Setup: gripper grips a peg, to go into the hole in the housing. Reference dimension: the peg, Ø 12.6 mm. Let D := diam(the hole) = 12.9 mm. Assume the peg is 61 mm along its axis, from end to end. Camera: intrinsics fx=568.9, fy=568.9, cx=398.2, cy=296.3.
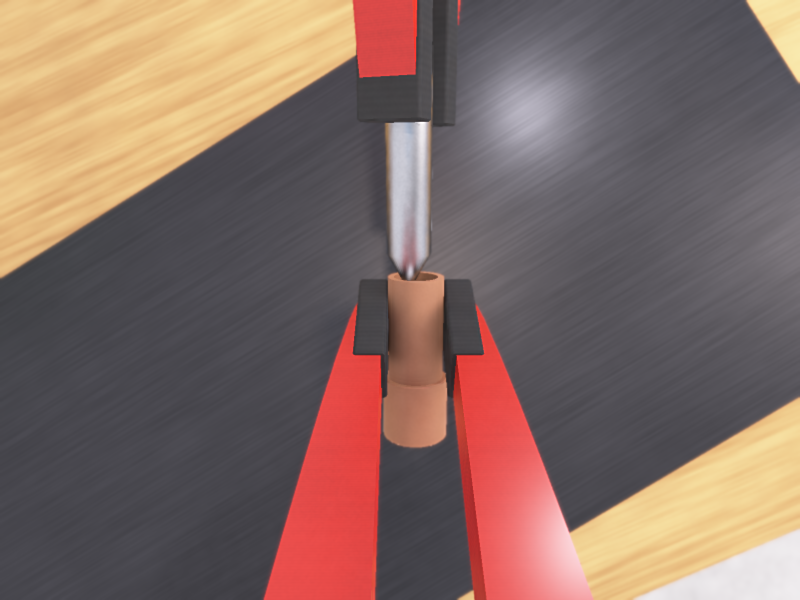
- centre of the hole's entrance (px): (416, 276)
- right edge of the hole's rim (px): (438, 276)
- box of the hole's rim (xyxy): [394, 272, 438, 281]
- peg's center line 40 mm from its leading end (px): (409, 131)
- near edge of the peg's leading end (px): (408, 280)
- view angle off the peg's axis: 79 degrees
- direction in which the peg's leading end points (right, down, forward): [0.00, 0.97, 0.23]
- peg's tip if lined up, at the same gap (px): (416, 276)
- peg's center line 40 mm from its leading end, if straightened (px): (409, 131)
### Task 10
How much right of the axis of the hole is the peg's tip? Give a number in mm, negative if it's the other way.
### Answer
-2.0
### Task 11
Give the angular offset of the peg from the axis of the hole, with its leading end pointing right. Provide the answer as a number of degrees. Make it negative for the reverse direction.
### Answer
0
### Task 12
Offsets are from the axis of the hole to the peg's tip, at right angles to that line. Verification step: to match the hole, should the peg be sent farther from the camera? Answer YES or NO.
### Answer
YES
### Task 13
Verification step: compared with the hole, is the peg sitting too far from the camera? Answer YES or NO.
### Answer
NO
